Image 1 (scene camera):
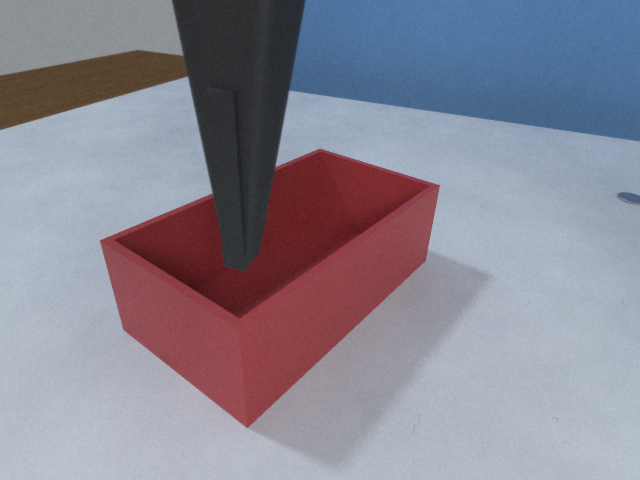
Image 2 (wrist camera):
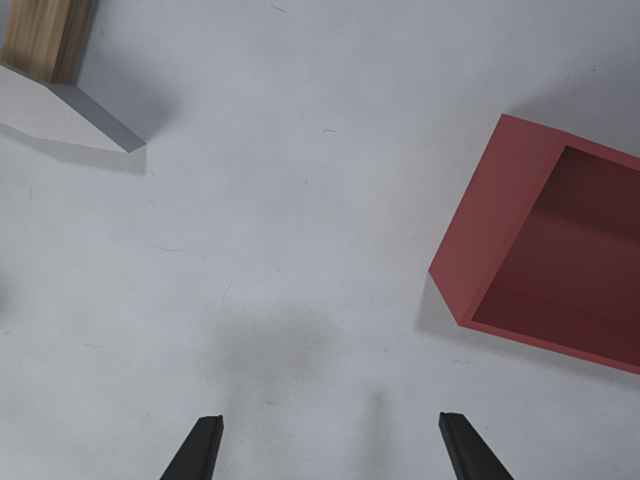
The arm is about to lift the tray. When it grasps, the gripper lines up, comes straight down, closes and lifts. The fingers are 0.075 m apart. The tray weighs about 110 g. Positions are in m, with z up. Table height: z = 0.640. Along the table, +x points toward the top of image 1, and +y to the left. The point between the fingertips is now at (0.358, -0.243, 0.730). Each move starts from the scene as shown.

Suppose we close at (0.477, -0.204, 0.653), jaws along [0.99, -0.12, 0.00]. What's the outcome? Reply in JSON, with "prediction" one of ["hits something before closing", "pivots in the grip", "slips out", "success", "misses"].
{"prediction": "slips out"}

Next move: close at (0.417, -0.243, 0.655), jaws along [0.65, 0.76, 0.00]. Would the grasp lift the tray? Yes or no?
No

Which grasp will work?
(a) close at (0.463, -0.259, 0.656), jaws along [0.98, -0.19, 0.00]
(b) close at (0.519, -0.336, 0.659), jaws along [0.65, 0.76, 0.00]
(b)
